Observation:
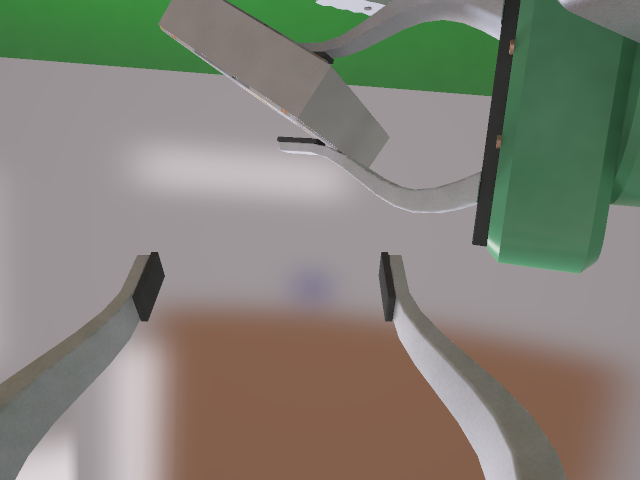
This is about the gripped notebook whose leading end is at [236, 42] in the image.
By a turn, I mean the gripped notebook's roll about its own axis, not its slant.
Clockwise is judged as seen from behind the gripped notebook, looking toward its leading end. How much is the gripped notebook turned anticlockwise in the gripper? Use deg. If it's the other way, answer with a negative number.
28
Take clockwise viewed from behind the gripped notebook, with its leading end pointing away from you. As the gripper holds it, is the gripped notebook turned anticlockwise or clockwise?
anticlockwise
